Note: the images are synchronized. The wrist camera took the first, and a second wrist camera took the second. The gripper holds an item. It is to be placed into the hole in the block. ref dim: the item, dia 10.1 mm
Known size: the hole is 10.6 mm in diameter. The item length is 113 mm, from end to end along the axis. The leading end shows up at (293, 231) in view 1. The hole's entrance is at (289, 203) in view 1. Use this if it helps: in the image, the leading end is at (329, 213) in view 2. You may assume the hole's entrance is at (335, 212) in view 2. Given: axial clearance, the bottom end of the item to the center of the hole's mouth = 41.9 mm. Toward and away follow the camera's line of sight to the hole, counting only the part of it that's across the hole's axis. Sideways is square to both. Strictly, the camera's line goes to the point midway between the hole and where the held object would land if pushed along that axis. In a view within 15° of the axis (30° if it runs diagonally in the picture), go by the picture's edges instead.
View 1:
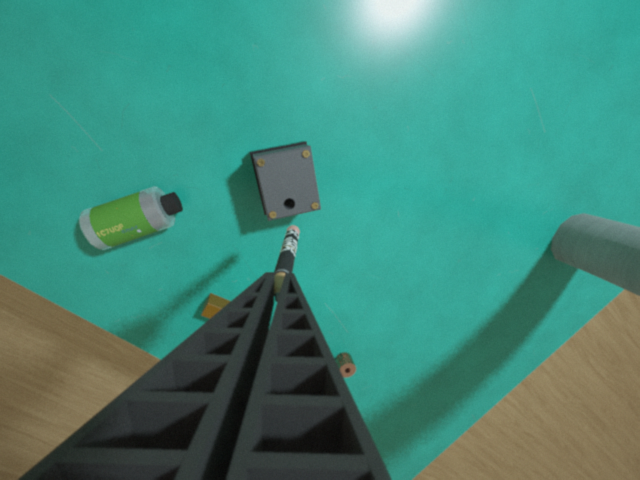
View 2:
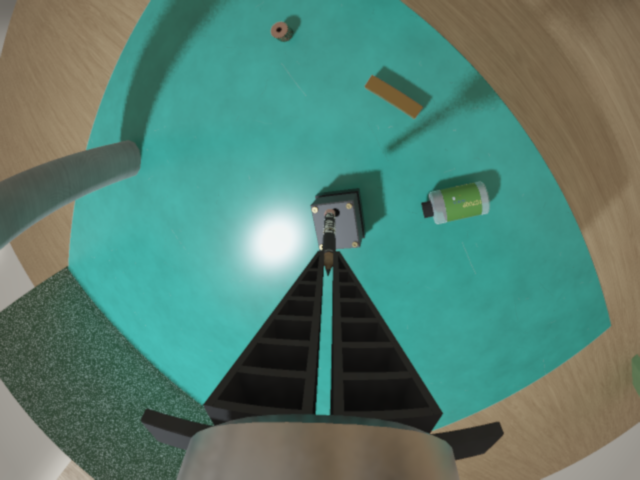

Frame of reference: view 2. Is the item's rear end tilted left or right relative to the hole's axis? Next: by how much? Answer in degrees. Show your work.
Leading end at (329, 213)
50 mm back along its center line: (329, 234)
If it were straight, that would be at (317, 232)
The difference has a component of 10.8 px right
At about 1.25 px/mm, that's 10.8 / 1.25 = 8.6 mm
Its rear end leans asin(8.6 / 50) = 10° that way, so its leading end points left
Answer: Right, 10°

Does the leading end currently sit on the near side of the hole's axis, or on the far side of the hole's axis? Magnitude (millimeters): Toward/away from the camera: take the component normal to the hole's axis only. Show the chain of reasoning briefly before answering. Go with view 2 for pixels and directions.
View 2: leading end at (329, 213), hole at (335, 212)
View 1: leading end at (293, 231), hole at (289, 203)
Let g be the gap along the axis, d the offset away from view 2's camera, and s the offset to the right in view 2
s ≈ -4.4 mm
In view 2 it looks 3.4 mm out along the axis: 0.35 g + 0.93 d + 0.02 s = 3.4
In view 1 it looks 20.1 mm out along the axis: 0.24 g - 0.54 d - 0.81 s = 20.1
Solving: g = 41.9 mm, d = -12.0 mm
Answer: Near side, 12.0 mm

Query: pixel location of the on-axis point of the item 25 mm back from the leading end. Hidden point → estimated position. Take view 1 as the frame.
(290, 241)

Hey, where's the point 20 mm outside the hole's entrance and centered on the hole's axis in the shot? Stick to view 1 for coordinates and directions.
(292, 209)

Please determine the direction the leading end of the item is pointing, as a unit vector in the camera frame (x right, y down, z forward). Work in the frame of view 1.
[0.01, -0.32, 0.95]

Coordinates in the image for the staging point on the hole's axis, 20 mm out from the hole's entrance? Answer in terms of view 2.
(331, 218)

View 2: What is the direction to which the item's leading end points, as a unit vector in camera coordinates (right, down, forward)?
[0.04, -0.42, 0.91]

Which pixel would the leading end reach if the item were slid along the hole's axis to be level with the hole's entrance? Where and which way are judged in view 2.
(337, 201)

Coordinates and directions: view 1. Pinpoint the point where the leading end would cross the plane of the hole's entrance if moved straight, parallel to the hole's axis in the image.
(287, 217)
